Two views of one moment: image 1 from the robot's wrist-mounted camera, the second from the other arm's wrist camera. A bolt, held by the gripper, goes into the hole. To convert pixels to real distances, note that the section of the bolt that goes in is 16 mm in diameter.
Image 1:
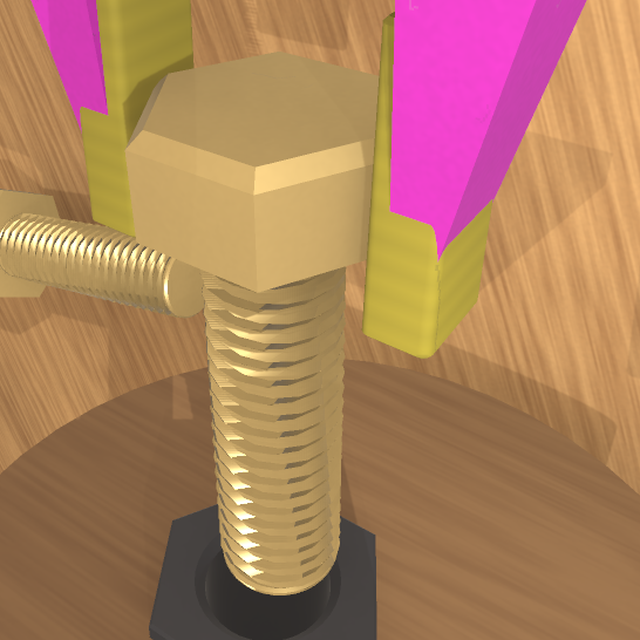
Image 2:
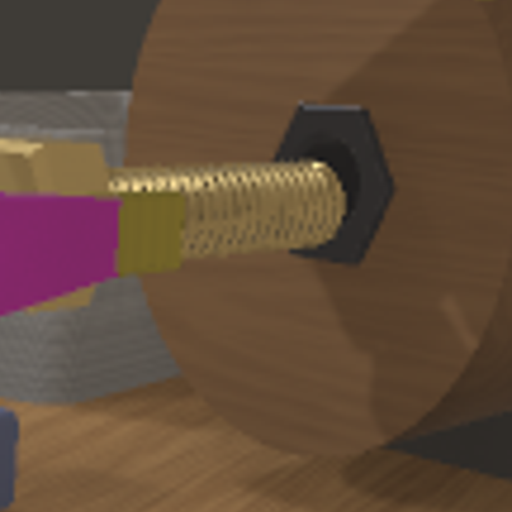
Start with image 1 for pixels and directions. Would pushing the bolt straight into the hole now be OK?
Not yet. Move the bolt 2 mm left and 3 mm toward the camera. Then push it straight in.
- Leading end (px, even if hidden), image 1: (280, 546)
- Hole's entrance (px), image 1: (267, 576)
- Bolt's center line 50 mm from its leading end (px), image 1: (272, 238)
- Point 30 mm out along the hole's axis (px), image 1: (267, 410)
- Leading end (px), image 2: (315, 203)
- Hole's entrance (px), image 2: (323, 183)
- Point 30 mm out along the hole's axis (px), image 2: (194, 193)
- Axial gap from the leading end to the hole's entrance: 2 mm
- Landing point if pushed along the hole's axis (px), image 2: (324, 202)
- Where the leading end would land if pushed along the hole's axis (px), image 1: (280, 556)
